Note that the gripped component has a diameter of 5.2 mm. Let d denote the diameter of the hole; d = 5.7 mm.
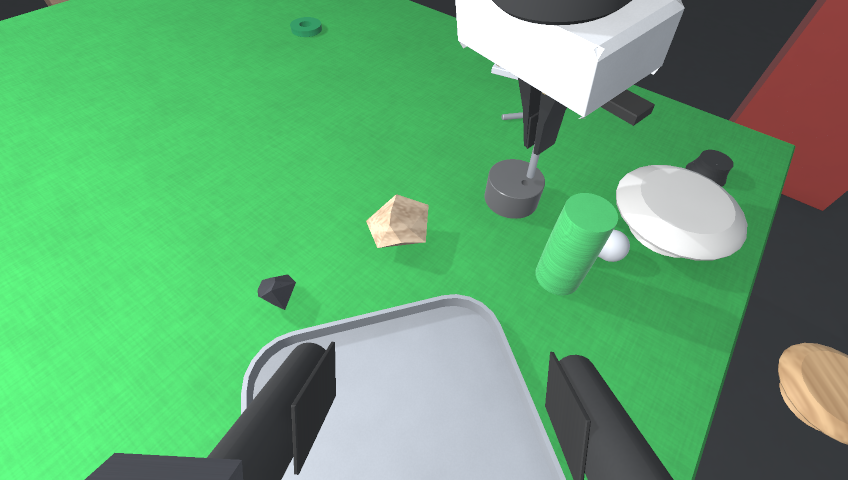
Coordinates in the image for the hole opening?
(525, 182)
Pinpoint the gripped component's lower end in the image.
(530, 176)
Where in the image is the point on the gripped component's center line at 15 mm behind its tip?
(534, 159)
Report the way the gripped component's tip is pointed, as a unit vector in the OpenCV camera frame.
[0.00, 0.63, 0.78]
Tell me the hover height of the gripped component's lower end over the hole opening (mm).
4.2 mm
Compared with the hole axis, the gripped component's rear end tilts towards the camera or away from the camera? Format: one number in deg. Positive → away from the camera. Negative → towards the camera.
0
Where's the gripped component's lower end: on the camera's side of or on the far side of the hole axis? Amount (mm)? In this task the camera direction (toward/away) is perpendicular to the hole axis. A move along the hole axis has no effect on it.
far side, 3.3 mm
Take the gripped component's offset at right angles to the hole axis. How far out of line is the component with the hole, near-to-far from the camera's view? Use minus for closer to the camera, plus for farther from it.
+3.3 mm
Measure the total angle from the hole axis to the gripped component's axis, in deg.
2°
